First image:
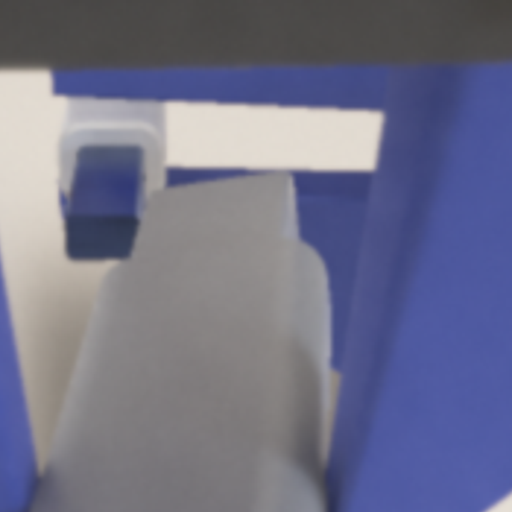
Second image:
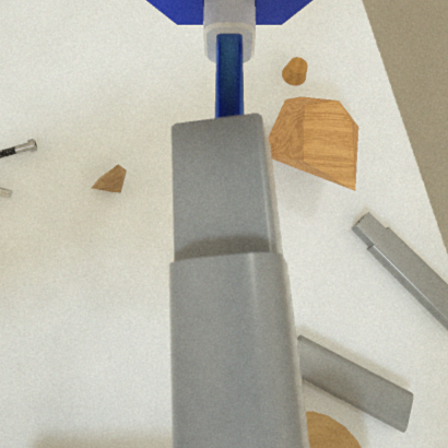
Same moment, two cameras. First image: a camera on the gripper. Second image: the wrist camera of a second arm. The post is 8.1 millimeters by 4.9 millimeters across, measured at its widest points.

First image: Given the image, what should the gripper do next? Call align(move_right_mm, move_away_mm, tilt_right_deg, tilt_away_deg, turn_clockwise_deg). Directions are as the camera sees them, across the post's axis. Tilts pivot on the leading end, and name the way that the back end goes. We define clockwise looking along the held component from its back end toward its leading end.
align(-13.0, 1.1, 6, -4, 10)
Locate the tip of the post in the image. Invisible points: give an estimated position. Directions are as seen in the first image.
(102, 238)
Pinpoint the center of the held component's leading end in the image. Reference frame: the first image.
(226, 234)
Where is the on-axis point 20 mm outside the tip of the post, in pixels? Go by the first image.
(93, 316)
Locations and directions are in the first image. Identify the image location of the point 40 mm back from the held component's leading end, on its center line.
(191, 447)
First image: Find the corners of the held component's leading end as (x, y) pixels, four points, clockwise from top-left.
(146, 189), (291, 168), (304, 277), (167, 295)
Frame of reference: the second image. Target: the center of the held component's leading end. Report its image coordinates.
(224, 136)
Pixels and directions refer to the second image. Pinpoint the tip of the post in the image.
(229, 164)
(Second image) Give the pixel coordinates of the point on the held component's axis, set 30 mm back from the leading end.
(243, 393)
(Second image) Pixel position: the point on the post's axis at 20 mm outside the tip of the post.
(229, 297)
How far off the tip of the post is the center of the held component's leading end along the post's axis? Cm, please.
0.1 cm
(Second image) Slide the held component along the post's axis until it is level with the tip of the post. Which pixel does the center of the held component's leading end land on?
(224, 128)
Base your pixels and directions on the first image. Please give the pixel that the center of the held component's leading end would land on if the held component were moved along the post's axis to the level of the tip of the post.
(226, 230)
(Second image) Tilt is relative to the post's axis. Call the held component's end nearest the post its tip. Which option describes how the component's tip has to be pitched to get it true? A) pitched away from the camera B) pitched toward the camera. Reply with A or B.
A
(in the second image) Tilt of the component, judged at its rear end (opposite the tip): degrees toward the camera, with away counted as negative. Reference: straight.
-6°
